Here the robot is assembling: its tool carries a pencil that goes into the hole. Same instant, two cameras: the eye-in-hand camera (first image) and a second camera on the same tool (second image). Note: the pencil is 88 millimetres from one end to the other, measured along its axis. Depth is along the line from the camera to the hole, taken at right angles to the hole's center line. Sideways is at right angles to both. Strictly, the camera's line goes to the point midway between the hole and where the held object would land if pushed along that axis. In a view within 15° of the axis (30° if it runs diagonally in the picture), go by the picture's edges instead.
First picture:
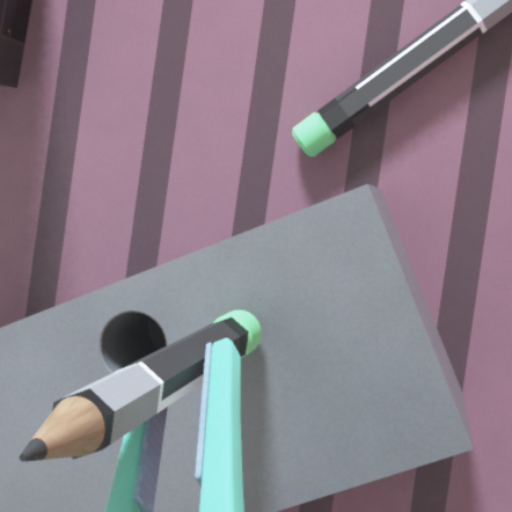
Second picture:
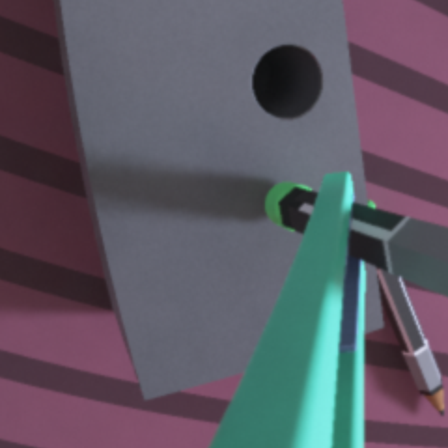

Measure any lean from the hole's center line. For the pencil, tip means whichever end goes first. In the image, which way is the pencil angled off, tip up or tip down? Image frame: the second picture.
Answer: Tip down

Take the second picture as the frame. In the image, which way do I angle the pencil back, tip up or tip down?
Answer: Tip up

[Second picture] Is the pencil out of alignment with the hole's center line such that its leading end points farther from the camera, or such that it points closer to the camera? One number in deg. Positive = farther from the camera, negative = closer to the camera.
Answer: +3

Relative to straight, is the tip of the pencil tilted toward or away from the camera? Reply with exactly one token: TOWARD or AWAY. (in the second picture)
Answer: AWAY

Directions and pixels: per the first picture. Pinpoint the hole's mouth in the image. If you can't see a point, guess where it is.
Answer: [133, 346]

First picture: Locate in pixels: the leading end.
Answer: [241, 331]

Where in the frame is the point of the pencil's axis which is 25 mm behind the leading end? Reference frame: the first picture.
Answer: [201, 354]

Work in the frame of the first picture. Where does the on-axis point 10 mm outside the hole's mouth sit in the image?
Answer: [117, 353]

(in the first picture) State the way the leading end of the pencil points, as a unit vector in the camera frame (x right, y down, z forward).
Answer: [0.32, -0.03, 0.95]

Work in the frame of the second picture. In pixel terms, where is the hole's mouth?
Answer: [287, 81]

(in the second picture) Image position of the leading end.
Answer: [285, 203]

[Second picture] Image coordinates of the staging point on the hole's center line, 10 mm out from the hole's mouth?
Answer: [305, 84]

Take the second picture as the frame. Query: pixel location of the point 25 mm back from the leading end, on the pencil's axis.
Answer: [330, 220]

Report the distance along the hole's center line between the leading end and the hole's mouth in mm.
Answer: 1.6 mm

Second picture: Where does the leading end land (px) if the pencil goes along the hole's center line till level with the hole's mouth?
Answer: [282, 202]

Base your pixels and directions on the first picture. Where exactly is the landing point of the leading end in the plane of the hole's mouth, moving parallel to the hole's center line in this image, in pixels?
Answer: [242, 330]
